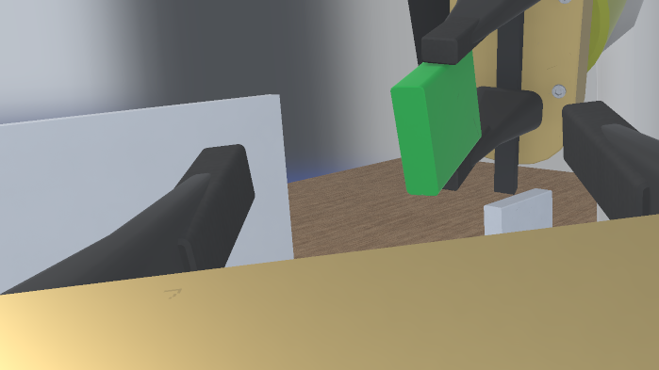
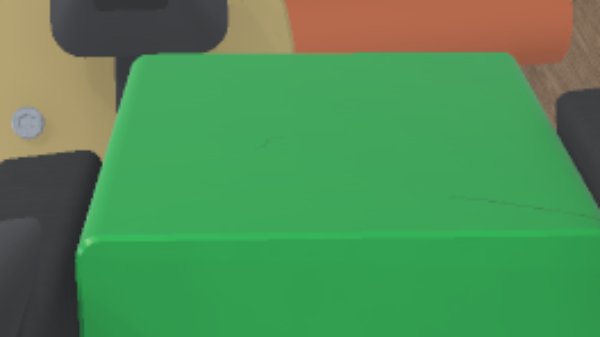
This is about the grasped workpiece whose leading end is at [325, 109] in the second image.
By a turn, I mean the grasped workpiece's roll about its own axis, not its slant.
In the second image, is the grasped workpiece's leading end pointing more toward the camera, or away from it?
Away
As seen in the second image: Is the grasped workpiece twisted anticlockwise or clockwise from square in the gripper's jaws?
Clockwise
